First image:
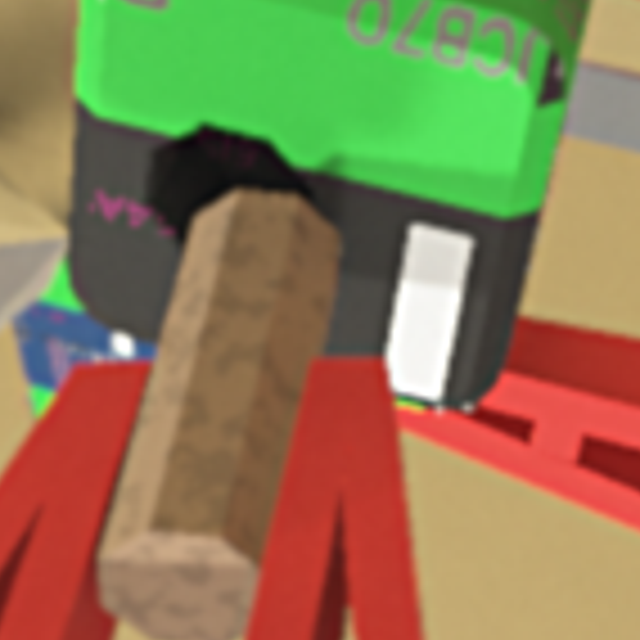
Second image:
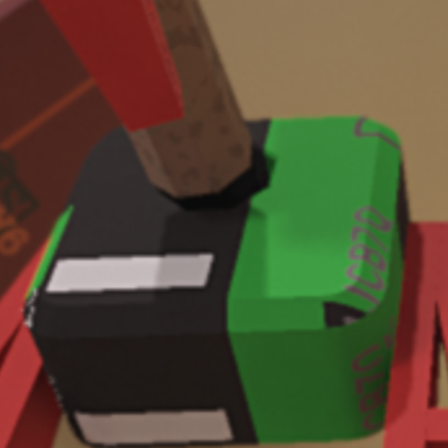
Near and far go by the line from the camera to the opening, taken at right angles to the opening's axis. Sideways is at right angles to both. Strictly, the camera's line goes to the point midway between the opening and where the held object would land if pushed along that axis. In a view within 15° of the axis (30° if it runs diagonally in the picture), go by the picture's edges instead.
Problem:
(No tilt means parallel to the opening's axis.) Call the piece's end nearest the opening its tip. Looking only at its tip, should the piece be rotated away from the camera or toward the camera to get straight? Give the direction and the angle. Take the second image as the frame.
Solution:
Toward the camera, 4°
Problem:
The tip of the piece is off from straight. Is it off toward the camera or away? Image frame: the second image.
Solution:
away
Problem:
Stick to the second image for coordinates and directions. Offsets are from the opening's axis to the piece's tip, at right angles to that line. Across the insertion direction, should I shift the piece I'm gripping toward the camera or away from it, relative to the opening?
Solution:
I should shift it away from the camera.
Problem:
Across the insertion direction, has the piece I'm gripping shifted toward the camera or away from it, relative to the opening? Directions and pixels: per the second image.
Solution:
It has shifted toward the camera.
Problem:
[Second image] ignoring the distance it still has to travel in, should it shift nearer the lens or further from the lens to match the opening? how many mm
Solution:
further from the lens, 3.5 mm
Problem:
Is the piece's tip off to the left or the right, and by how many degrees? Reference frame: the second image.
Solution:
The right, 6°
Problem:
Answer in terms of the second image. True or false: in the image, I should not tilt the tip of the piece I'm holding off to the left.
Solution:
False
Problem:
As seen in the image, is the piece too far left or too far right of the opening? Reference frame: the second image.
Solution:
Too far left
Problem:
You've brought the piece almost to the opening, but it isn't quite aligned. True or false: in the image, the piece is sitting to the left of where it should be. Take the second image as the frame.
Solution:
True
